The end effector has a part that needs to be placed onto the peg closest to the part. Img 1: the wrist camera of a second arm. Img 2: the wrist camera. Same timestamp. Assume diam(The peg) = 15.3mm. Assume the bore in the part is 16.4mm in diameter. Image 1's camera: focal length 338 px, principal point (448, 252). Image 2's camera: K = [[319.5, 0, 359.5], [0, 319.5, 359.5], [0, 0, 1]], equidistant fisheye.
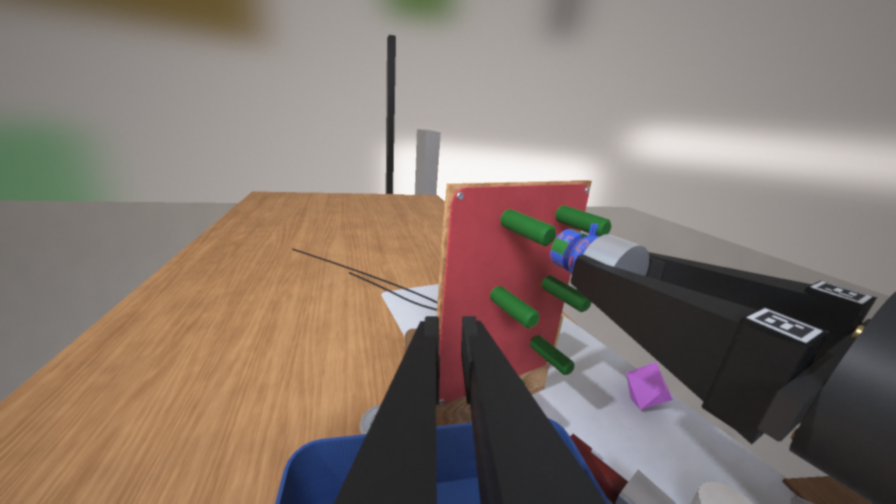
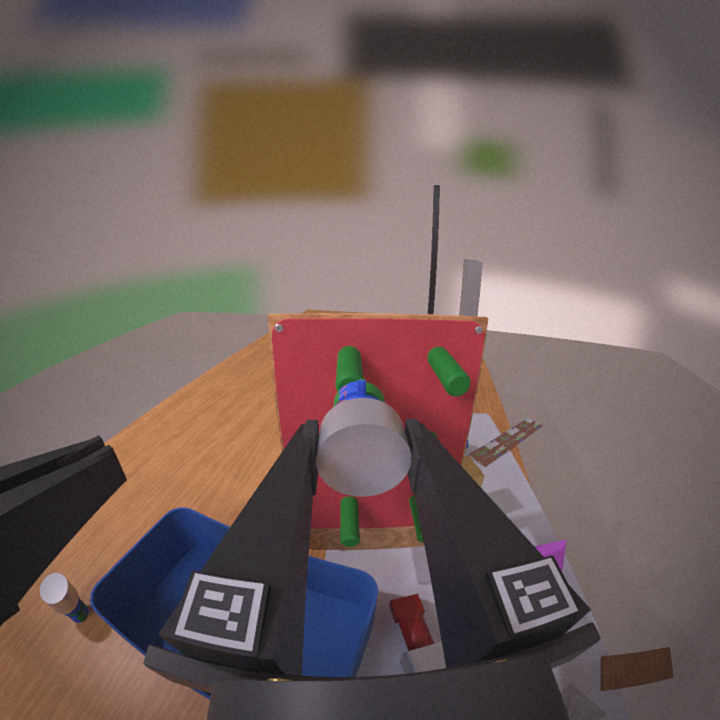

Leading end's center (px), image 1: (564, 247)
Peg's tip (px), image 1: (549, 236)
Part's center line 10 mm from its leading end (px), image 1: (576, 252)
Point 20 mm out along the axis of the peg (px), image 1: (572, 246)
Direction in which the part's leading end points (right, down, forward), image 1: [-0.49, -0.35, 0.80]
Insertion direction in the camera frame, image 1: [-0.49, -0.35, 0.80]
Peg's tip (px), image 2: (349, 387)
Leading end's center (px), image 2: (359, 404)
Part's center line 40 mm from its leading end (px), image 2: (363, 453)
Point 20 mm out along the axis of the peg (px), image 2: (350, 405)
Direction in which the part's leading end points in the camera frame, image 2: [-0.04, -0.36, 0.93]
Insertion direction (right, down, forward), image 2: [-0.04, -0.36, 0.93]
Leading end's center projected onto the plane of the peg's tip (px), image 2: (358, 395)
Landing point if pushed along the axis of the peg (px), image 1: (553, 242)

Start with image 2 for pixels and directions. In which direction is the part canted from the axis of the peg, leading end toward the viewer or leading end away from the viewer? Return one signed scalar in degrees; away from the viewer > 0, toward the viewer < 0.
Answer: 0

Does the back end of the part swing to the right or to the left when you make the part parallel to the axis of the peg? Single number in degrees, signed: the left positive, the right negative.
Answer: 0

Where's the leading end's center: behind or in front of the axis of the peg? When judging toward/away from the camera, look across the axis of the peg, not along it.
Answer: Behind

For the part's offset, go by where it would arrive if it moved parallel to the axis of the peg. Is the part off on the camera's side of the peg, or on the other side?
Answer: the other side
